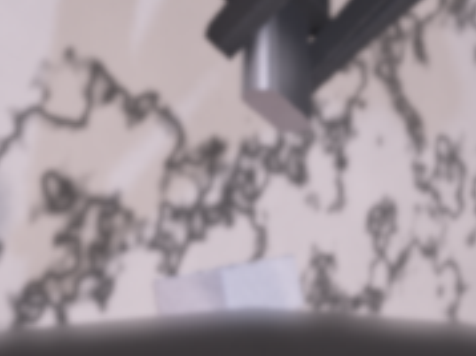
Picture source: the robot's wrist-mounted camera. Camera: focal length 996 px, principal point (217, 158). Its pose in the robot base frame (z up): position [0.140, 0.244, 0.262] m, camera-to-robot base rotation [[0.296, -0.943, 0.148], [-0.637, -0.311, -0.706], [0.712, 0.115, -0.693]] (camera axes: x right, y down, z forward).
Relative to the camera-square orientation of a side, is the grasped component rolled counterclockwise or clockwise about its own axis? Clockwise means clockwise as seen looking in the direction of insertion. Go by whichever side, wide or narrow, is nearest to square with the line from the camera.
Counterclockwise

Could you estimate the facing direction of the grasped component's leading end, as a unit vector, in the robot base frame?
[0.89, 0.35, -0.30]

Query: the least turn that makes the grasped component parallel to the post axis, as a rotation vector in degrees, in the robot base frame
[-7, 3, -19]

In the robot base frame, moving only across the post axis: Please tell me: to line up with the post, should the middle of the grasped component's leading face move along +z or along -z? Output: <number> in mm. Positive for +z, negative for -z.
2.4

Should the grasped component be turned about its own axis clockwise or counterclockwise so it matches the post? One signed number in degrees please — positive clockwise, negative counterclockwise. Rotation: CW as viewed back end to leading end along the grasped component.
1

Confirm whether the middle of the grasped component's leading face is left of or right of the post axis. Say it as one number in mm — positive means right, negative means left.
-7.9

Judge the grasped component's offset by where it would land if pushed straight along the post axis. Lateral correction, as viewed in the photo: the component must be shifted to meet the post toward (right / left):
Right

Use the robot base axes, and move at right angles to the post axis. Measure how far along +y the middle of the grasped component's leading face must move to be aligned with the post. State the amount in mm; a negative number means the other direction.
-9.6

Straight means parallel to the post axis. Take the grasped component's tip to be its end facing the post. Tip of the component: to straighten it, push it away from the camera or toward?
Away

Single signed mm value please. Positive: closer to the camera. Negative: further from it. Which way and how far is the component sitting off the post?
6.0

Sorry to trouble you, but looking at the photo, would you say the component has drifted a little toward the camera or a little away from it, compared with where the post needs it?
toward

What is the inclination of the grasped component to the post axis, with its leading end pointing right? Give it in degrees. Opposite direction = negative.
-10

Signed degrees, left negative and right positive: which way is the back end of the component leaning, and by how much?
+10°
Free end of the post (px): (277, 111)
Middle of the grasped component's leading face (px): (226, 266)
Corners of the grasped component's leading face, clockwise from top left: (149, 280), (228, 264), (296, 253), (224, 268)
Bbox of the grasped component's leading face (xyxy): [149, 253, 296, 280]
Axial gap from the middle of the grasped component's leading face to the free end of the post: 28.7 mm
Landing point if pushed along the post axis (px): (229, 95)
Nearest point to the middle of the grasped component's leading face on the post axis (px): (278, 277)
